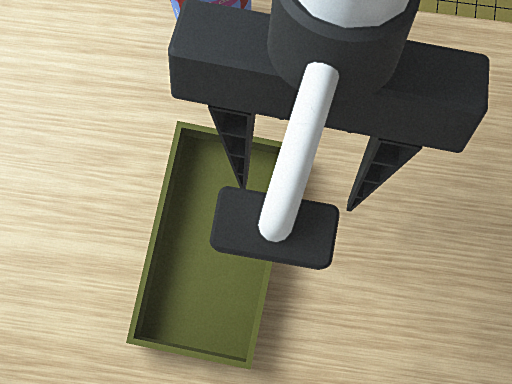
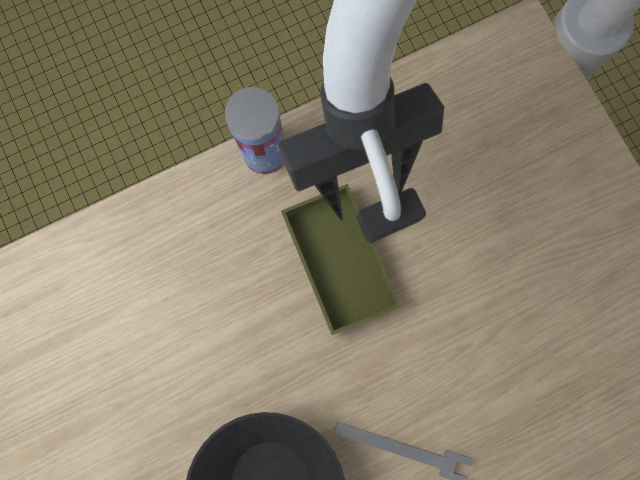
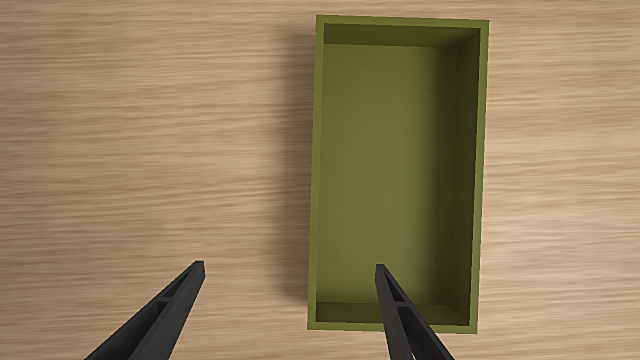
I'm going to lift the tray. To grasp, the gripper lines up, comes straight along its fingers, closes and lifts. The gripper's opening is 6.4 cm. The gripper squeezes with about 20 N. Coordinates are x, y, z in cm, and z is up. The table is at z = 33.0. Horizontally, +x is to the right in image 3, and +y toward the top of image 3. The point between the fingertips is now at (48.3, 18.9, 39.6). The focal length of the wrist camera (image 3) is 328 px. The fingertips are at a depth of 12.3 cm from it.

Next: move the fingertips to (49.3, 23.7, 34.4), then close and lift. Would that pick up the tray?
Yes

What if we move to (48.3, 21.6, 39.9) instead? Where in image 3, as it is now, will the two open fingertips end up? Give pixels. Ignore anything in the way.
(201, 195) and (377, 198)
